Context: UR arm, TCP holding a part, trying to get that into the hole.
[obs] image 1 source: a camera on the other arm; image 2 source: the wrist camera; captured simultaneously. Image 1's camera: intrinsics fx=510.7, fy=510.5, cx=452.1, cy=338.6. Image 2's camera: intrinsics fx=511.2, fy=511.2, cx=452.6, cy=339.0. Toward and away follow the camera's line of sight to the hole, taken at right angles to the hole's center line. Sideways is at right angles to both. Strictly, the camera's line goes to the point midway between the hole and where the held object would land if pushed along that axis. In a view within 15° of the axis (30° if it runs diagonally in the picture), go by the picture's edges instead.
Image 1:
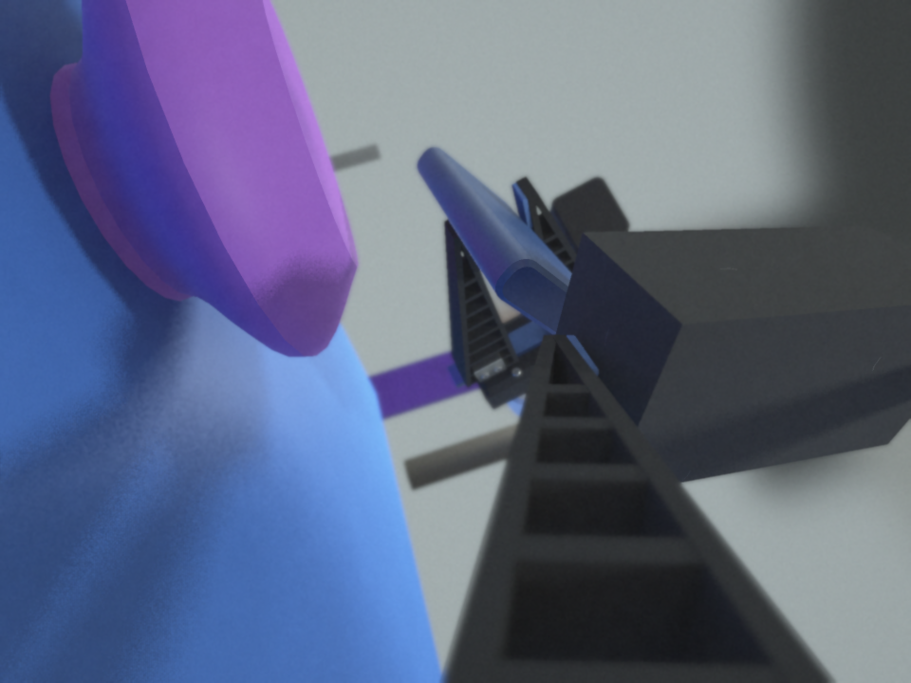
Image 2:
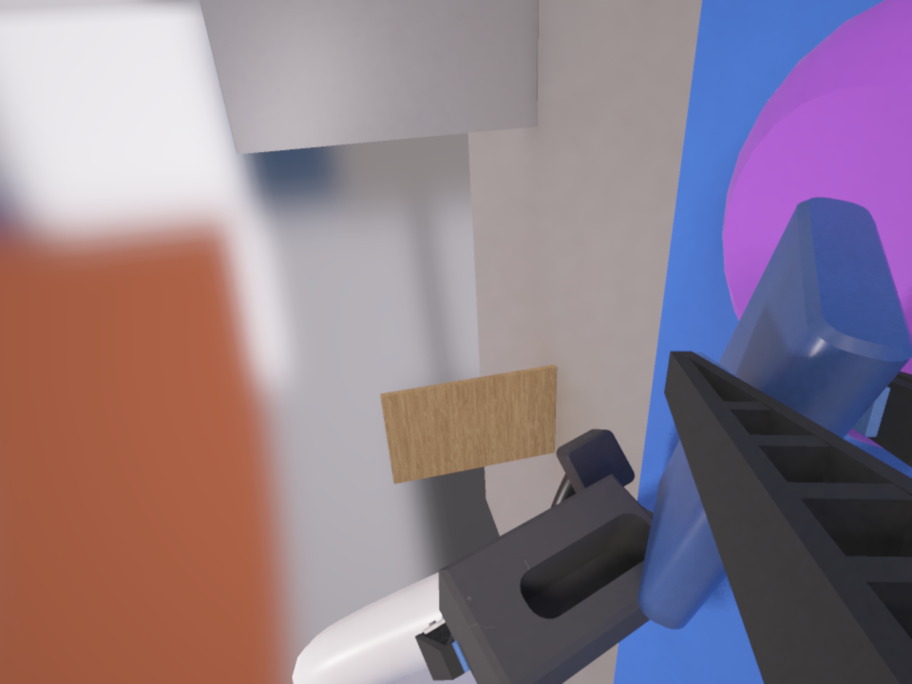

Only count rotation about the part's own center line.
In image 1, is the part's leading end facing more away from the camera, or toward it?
toward

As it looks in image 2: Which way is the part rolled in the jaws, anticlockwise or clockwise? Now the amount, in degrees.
24.7° clockwise
